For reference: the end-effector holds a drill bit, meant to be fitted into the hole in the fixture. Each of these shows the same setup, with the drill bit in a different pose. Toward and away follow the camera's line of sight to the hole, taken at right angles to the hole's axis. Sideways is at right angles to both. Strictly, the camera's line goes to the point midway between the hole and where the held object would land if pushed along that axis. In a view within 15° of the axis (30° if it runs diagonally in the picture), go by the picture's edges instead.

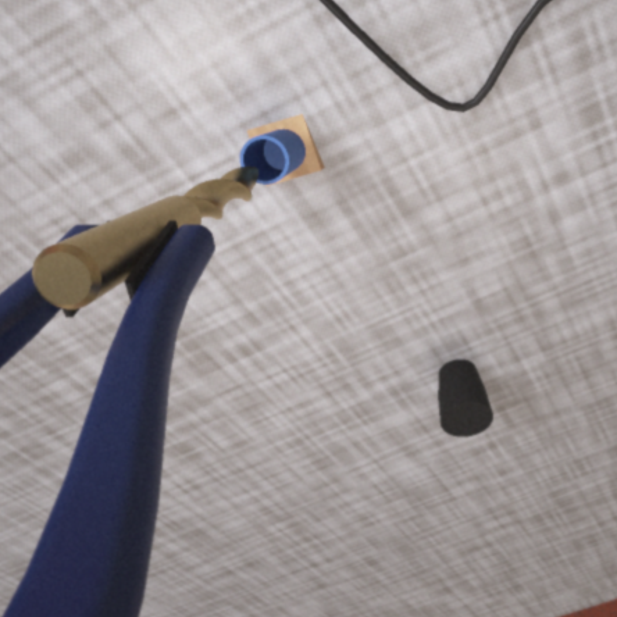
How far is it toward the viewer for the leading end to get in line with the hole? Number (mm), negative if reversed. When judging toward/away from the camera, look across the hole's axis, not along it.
8.3
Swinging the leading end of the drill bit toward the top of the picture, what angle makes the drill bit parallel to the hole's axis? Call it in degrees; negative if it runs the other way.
0
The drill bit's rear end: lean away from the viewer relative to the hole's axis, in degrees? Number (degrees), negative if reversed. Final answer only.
0
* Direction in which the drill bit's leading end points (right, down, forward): [0.00, -0.23, 0.97]

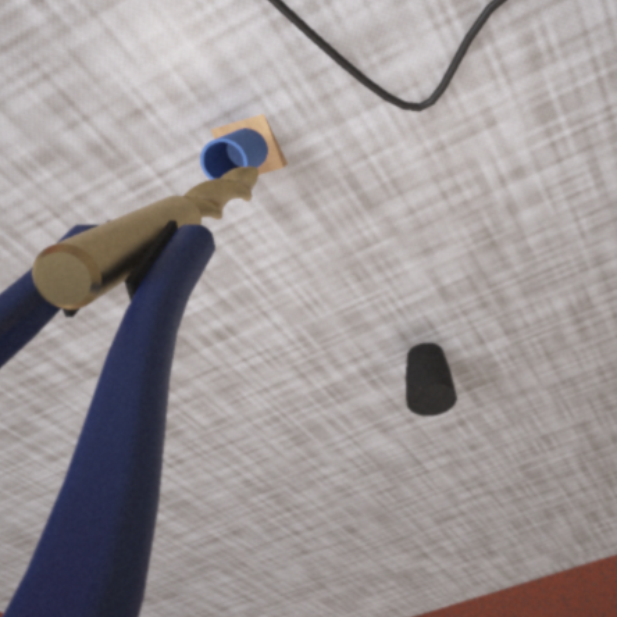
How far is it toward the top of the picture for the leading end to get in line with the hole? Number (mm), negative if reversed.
4.8
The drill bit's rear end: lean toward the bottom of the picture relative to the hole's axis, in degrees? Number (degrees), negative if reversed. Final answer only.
-3
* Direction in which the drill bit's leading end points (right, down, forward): [0.00, -0.23, 0.97]

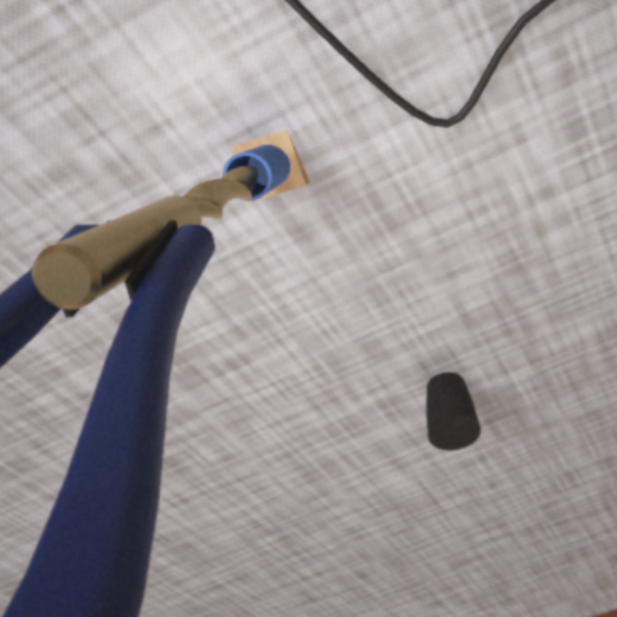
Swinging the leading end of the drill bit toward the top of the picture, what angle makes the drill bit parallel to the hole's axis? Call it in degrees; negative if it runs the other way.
0
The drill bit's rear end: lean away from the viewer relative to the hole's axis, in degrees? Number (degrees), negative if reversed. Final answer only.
0
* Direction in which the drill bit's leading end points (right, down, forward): [0.00, -0.23, 0.97]

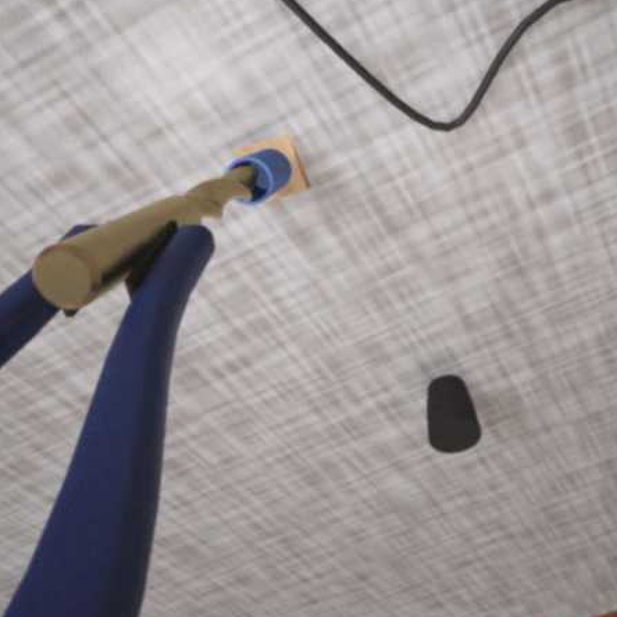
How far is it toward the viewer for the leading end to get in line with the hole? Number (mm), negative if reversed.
0.0
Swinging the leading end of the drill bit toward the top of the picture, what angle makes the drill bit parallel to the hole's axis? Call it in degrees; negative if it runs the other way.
0
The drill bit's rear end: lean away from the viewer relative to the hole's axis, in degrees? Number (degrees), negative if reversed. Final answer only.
0
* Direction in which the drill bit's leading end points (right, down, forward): [0.00, -0.23, 0.97]

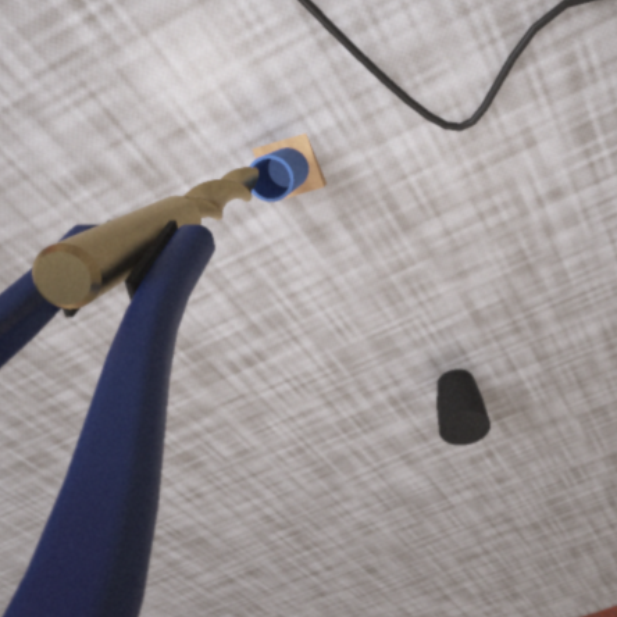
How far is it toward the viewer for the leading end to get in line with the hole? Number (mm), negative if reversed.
4.7
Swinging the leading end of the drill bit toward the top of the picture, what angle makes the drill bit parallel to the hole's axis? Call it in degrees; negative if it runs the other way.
0
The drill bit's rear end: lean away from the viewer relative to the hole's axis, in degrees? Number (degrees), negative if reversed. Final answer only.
0
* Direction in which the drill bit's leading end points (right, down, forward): [0.00, -0.22, 0.97]

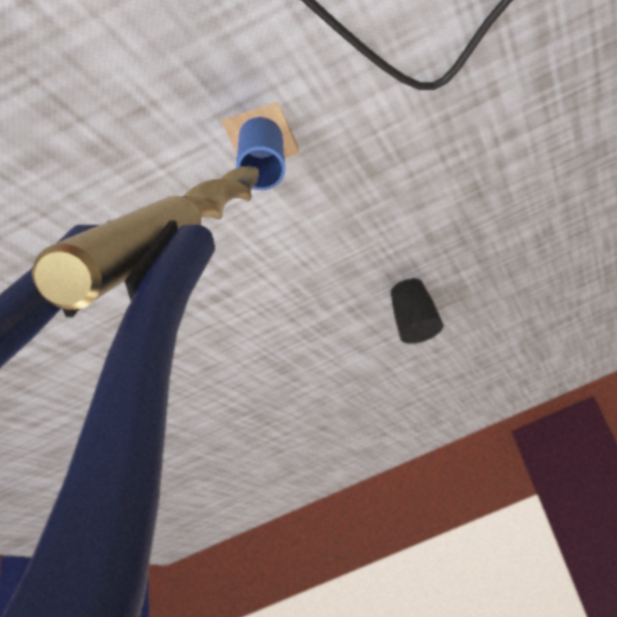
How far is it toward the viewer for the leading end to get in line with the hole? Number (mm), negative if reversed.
2.5
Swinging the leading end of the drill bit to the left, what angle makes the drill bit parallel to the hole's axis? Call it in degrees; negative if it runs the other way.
15
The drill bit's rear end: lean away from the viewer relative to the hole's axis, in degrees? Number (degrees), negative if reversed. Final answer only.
-16
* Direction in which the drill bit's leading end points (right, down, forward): [0.00, -0.23, 0.97]

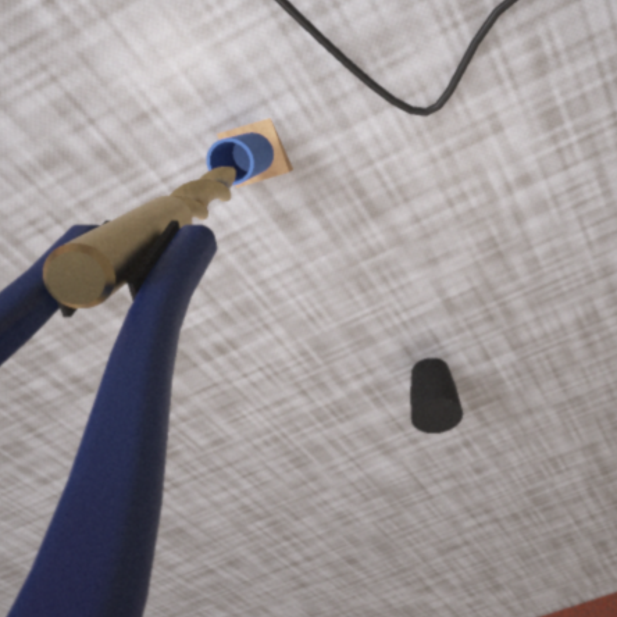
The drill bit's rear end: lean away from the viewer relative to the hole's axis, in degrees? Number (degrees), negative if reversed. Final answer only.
-5
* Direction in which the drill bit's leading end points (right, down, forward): [-0.09, -0.22, 0.97]

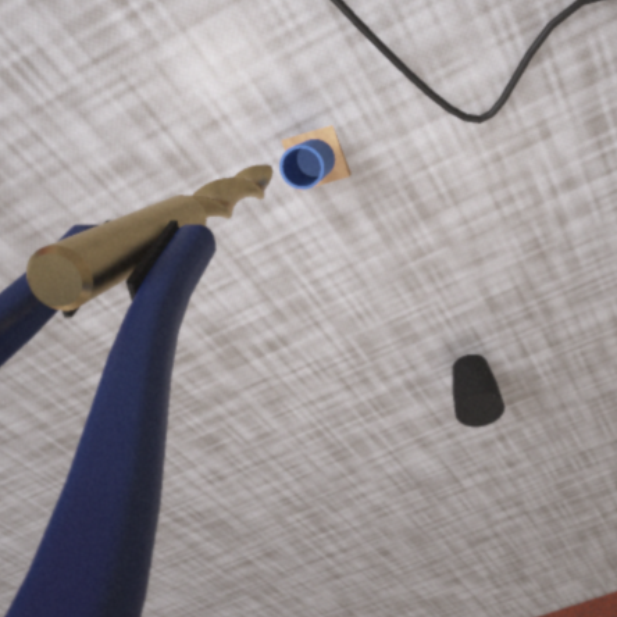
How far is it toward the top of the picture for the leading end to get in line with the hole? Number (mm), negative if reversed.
1.5
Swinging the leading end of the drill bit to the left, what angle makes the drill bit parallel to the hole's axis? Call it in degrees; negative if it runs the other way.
3
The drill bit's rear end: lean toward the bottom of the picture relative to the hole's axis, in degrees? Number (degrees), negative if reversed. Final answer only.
1
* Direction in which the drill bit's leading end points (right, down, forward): [0.06, -0.24, 0.97]
